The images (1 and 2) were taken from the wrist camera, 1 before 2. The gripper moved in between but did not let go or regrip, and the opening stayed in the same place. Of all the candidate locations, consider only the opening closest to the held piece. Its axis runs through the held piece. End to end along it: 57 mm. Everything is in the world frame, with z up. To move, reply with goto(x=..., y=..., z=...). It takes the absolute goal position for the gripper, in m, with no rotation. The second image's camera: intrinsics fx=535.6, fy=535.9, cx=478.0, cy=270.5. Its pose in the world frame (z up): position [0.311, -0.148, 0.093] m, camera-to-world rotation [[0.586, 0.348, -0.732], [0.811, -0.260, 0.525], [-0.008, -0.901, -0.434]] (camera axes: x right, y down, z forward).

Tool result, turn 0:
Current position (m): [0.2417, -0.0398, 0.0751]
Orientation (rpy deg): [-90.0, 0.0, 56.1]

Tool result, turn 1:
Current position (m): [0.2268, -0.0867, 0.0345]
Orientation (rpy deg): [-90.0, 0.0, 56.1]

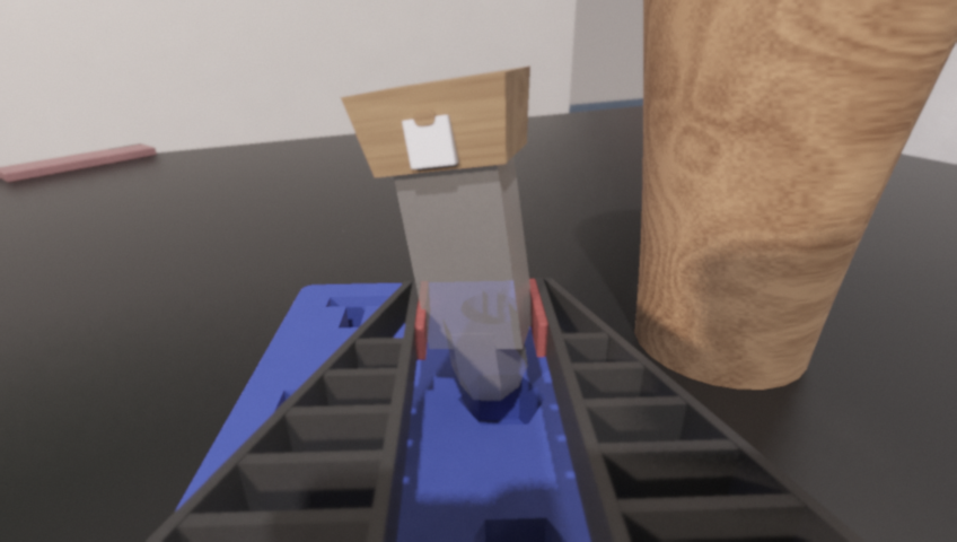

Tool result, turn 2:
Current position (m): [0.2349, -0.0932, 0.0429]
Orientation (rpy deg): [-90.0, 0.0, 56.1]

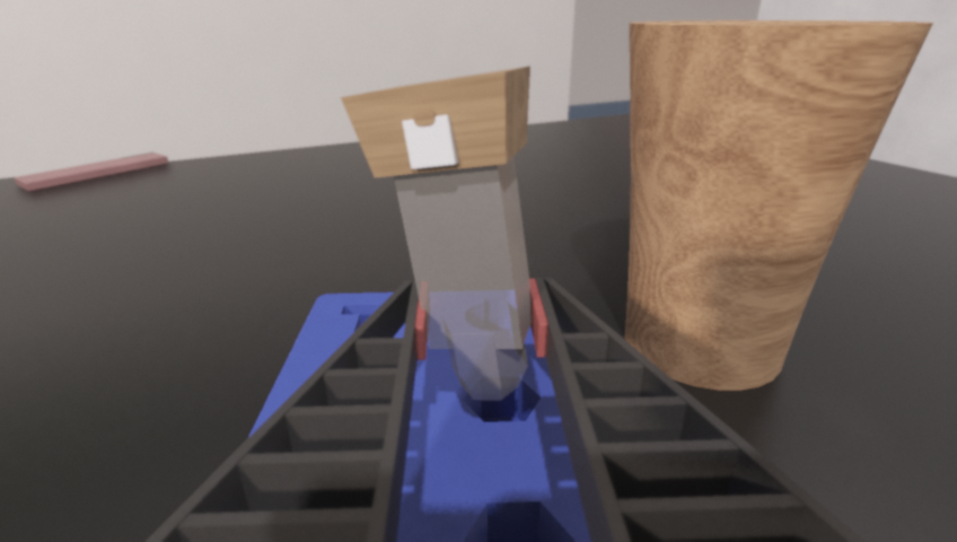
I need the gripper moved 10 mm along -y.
goto(x=0.2349, y=-0.1032, z=0.0429)
